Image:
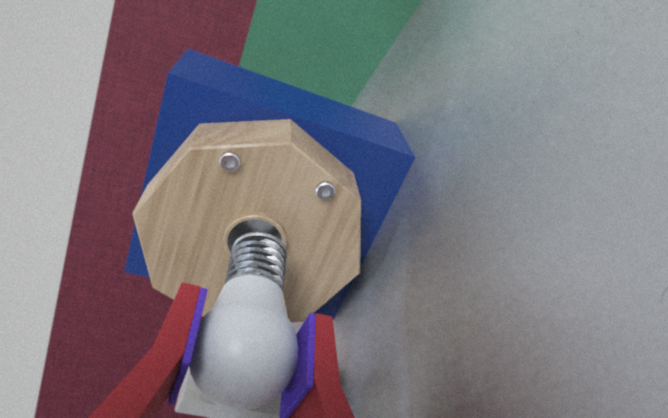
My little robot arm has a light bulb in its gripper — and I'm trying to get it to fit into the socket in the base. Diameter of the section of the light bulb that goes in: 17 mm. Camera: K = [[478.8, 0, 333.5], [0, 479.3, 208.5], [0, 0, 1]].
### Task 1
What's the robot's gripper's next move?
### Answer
Swing the light bulb's back end 3 degrees right and 13 degrees closer to the camera, pivoting on its leading end. Shift the light bulb 1.7 mm left and 4.1 mm farther from the camera. Then guide it straight in.
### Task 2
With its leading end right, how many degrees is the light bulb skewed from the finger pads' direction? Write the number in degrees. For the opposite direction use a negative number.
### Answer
0
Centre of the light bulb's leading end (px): [259, 249]
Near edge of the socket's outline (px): [257, 219]
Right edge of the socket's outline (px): [282, 244]
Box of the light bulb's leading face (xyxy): [234, 232, 284, 265]
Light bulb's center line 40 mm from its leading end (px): [241, 371]
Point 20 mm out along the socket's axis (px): [251, 281]
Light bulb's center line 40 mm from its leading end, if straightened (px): [252, 347]
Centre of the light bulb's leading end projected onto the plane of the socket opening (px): [261, 232]
